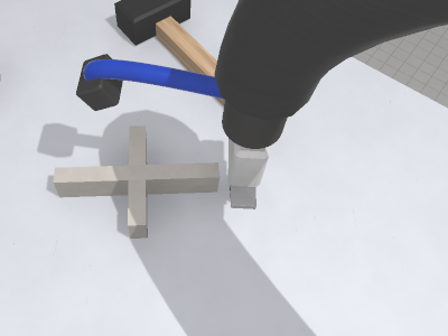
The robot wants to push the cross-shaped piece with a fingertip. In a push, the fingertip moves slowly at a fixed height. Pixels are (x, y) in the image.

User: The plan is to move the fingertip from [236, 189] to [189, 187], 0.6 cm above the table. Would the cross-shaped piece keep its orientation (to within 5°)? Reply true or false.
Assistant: true
